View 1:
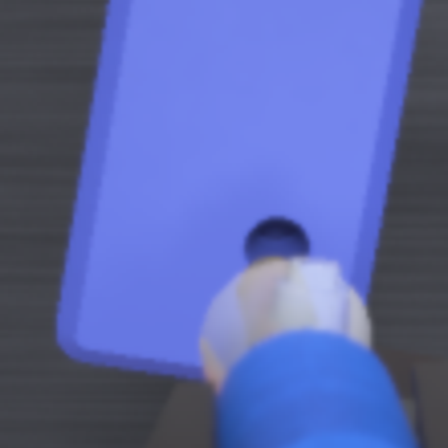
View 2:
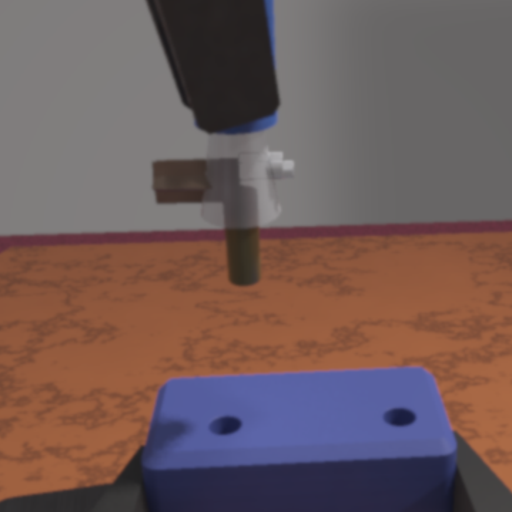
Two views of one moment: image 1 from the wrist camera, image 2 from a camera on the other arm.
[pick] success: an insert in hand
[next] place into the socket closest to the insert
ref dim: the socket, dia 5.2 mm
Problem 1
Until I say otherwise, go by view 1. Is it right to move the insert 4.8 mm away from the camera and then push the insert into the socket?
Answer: Not yet. Swing the insert's rear end 4.5 deg left, pivoting on its leading end. Then make that move, and push it straight in.

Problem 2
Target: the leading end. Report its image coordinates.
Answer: (271, 289)

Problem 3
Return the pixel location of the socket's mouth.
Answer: (277, 249)

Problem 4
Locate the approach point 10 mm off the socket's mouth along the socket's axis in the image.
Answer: (278, 288)

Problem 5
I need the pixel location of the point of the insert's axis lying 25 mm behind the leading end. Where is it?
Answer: (307, 422)

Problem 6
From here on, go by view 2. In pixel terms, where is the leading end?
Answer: (244, 278)

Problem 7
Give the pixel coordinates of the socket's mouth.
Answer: (224, 424)

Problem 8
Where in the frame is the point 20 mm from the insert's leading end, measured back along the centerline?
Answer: (237, 150)

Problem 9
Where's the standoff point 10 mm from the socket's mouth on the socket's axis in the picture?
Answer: (220, 370)

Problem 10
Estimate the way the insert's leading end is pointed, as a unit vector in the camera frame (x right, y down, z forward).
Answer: [0.01, 0.89, 0.46]

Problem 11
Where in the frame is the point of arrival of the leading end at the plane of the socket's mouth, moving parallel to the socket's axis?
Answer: (254, 418)

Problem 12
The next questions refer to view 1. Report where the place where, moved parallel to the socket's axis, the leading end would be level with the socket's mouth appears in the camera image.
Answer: (269, 191)
